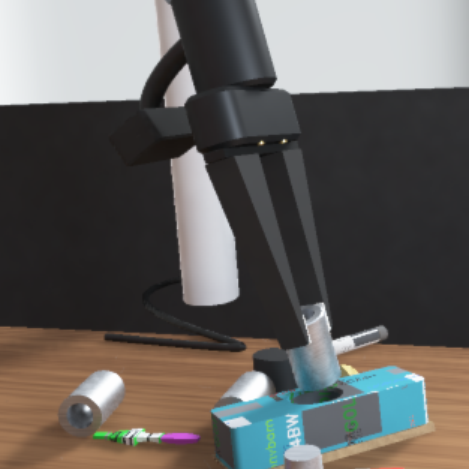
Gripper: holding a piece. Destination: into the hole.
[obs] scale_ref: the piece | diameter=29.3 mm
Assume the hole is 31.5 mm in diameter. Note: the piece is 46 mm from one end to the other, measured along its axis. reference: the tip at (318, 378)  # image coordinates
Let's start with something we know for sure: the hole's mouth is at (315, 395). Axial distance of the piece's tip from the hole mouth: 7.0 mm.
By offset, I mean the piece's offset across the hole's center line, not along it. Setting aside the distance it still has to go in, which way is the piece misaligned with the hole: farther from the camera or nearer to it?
Farther
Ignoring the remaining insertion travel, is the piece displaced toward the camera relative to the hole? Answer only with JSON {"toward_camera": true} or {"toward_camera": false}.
{"toward_camera": false}
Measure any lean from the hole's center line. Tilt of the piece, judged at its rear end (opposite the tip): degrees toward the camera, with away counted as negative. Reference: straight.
14.1°
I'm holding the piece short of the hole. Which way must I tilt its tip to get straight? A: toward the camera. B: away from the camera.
A
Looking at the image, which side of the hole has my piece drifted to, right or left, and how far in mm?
Right, 3 mm
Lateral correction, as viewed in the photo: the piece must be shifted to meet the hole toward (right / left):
Left
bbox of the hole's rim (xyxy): [290, 387, 340, 403]
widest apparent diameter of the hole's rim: 50 px
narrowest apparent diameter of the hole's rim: 15 px
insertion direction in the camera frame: [0.10, 0.99, 0.07]
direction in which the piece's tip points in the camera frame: [0.22, 0.92, 0.33]
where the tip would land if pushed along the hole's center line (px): (320, 388)
